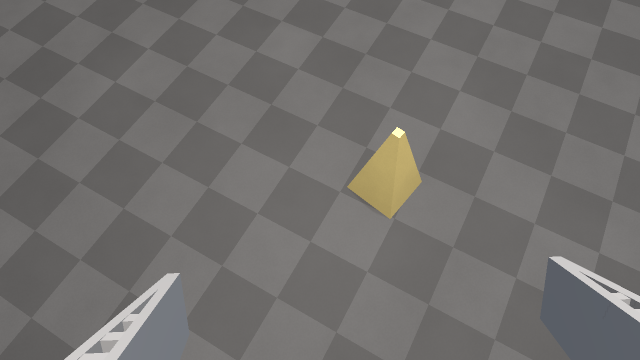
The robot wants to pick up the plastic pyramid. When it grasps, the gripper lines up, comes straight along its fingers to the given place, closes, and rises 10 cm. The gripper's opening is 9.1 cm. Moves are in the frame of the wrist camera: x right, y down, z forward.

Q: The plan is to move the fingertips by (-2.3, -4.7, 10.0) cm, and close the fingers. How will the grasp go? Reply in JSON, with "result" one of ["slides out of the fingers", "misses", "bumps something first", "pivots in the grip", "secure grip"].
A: {"result": "bumps something first"}
